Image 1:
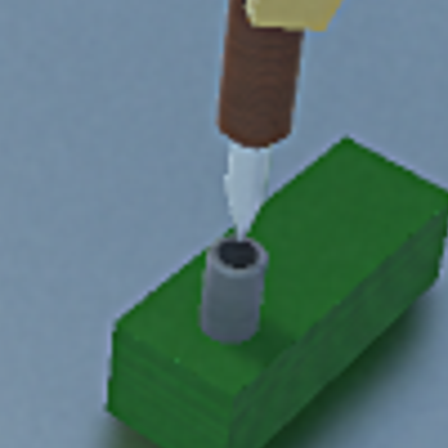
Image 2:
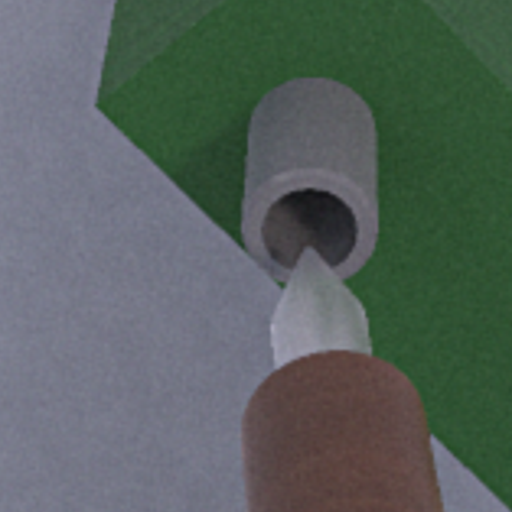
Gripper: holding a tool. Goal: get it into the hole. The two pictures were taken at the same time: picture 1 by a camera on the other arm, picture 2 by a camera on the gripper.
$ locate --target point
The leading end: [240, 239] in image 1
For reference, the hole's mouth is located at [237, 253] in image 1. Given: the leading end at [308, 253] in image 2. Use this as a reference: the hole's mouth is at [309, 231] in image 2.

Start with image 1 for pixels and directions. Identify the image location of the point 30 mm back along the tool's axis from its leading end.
[261, 62]

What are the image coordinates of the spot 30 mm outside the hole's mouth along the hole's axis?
[261, 89]

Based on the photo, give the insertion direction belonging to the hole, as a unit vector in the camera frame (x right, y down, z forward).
[-0.11, 0.79, 0.60]

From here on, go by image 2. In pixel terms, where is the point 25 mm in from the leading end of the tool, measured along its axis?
[340, 480]

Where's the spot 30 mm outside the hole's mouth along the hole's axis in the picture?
[302, 502]

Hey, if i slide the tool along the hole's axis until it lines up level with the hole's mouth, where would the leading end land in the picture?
[309, 232]

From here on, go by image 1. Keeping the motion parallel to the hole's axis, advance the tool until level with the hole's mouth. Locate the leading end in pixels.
[238, 253]

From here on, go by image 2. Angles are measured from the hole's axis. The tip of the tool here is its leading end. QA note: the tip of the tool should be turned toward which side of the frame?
Right

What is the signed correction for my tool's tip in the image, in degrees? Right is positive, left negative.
4.8°

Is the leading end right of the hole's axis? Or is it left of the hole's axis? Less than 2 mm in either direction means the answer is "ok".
ok
